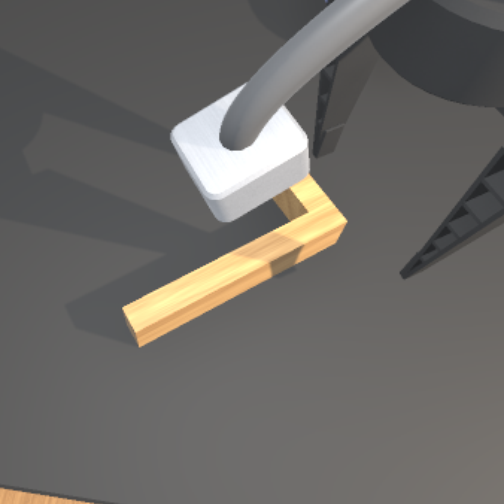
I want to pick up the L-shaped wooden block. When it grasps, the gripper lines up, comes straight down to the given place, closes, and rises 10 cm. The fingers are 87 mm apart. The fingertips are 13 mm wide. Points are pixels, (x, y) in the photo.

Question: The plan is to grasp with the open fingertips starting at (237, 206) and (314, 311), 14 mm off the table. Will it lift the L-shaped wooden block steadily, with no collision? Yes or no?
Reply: Yes
